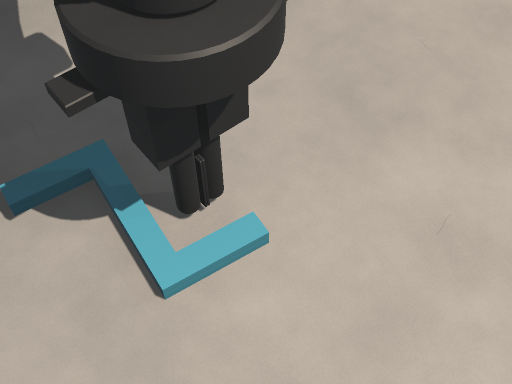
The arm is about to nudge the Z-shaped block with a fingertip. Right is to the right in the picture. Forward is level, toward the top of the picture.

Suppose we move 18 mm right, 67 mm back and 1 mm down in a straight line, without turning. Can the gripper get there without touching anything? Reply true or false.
false
